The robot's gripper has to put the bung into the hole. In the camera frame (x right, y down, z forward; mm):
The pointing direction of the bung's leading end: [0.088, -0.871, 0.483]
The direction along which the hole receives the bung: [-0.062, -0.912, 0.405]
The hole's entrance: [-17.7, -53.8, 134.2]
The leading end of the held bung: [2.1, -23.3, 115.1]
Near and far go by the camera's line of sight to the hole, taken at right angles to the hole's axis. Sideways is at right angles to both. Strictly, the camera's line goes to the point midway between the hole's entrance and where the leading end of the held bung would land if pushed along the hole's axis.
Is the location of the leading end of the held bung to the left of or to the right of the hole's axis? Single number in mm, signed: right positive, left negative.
+17

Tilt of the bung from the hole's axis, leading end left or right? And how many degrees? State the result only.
right, 9°

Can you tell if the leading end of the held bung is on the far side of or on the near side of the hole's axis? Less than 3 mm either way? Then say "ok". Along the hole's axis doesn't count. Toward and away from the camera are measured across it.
near side

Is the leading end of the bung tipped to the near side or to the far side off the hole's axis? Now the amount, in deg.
far side, 5°
